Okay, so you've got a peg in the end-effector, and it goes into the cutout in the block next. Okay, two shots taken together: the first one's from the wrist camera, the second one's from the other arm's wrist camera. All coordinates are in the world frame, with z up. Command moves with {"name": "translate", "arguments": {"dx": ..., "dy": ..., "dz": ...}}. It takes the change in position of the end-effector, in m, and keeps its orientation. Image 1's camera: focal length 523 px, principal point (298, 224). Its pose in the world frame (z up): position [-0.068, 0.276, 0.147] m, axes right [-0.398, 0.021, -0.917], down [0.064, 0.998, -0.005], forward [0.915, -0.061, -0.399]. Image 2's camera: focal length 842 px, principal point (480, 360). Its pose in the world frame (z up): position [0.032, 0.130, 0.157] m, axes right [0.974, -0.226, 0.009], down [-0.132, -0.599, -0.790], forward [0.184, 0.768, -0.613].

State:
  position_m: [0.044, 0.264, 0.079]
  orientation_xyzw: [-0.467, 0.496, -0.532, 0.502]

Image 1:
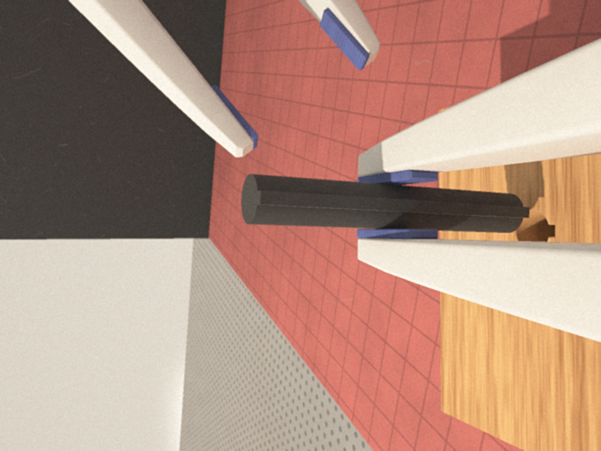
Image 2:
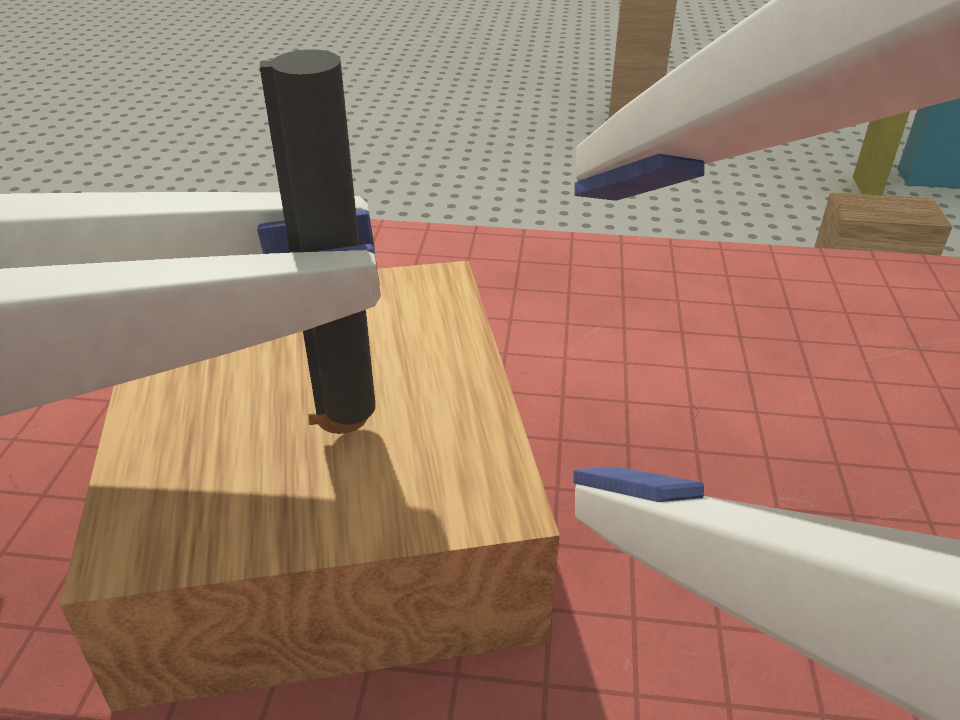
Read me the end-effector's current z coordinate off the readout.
0.079
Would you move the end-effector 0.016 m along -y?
{"name": "translate", "arguments": {"dx": 0.000, "dy": -0.016, "dz": 0.000}}
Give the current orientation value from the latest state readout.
[-0.467, 0.496, -0.532, 0.502]
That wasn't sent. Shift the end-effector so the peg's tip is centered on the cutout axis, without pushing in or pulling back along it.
{"name": "translate", "arguments": {"dx": -0.002, "dy": 0.005, "dz": 0.000}}
